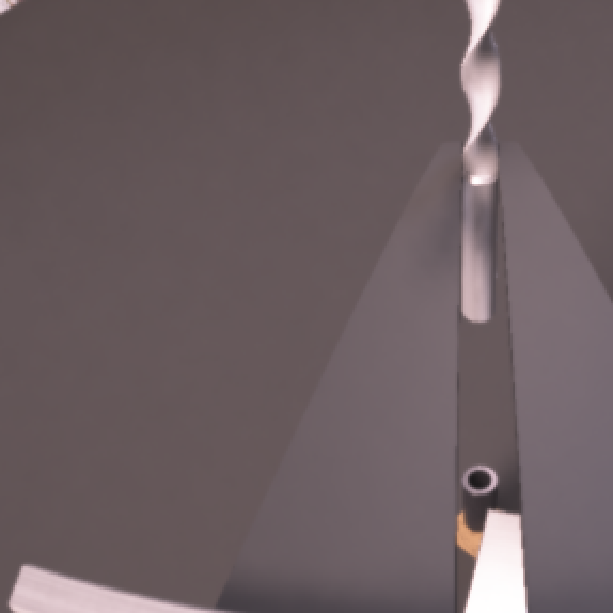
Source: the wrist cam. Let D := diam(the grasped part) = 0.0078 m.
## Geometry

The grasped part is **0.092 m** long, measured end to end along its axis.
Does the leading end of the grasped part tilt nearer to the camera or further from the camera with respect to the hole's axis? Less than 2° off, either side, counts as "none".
none

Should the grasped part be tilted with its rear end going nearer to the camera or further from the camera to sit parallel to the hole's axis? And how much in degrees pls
Nearer, 0.6°

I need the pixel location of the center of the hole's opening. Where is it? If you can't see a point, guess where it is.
[479, 479]

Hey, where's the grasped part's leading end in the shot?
[478, 312]

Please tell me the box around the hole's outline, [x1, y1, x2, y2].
[467, 469, 492, 490]

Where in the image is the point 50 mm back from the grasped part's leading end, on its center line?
[480, 134]

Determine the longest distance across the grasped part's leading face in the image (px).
26 px

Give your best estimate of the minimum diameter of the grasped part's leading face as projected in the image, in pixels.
18 px

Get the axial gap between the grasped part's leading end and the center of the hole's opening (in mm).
80.5 mm

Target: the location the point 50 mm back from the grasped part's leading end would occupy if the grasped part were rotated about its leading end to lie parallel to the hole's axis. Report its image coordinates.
[478, 135]

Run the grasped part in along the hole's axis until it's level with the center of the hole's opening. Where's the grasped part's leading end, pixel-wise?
[479, 479]
